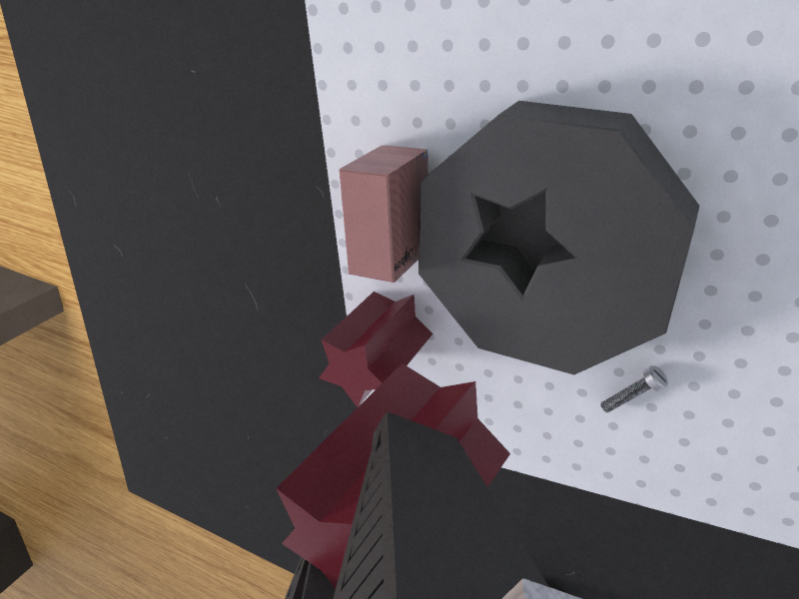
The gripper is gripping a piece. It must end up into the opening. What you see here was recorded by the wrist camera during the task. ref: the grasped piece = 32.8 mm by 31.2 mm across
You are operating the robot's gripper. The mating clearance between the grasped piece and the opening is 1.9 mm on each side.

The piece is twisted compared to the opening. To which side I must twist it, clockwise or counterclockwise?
Counterclockwise
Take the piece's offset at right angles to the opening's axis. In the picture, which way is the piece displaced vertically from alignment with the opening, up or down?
Down
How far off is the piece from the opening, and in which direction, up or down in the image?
9.5 mm down
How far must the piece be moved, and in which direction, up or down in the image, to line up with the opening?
9.5 mm up
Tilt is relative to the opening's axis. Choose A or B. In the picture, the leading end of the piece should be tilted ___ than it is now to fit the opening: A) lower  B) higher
A
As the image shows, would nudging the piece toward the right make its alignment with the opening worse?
Yes
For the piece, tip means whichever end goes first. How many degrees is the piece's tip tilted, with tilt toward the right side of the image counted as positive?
8.3°
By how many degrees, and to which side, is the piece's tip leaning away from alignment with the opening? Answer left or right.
8.3 degrees, right
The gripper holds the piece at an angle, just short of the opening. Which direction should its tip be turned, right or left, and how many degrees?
Left, 8.3 degrees
